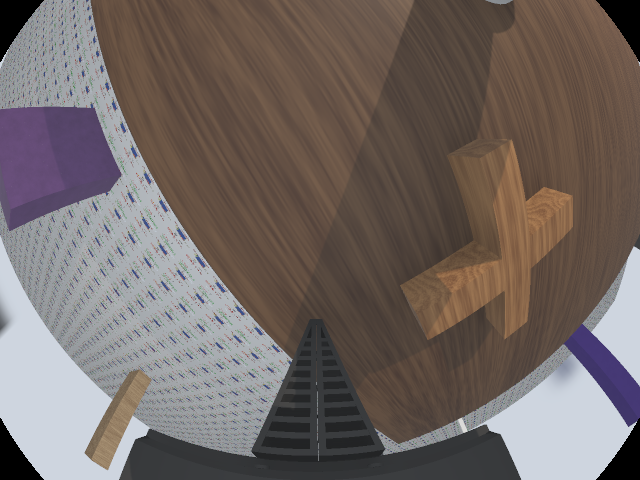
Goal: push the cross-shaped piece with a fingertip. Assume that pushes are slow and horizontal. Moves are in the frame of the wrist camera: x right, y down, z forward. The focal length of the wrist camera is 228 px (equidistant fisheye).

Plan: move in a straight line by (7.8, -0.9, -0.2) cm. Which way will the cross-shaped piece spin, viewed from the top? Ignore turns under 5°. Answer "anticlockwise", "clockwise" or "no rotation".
anticlockwise

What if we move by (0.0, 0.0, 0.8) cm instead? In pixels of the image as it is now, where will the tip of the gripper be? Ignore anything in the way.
(316, 323)

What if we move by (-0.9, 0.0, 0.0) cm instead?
(300, 328)

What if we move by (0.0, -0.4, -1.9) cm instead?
(315, 335)
